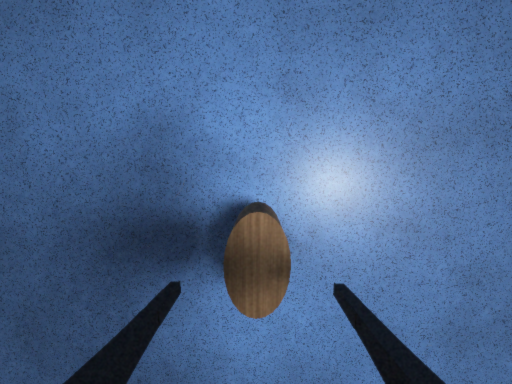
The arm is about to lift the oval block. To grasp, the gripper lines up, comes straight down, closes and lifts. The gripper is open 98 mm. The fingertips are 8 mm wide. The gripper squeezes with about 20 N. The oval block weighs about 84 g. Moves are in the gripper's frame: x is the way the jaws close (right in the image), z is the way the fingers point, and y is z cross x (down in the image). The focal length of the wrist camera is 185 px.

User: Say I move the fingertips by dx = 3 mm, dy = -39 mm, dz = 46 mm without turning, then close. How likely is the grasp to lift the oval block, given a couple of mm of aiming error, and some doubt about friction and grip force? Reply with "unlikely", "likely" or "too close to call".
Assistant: too close to call

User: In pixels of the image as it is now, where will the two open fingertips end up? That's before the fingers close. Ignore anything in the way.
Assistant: [203, 211] and [317, 212]

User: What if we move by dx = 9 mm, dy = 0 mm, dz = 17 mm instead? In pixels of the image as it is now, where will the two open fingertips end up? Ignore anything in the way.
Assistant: [202, 272] and [335, 273]

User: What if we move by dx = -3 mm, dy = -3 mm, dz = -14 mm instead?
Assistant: [164, 296] and [337, 298]

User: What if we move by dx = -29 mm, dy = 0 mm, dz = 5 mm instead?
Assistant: [141, 281] and [287, 282]
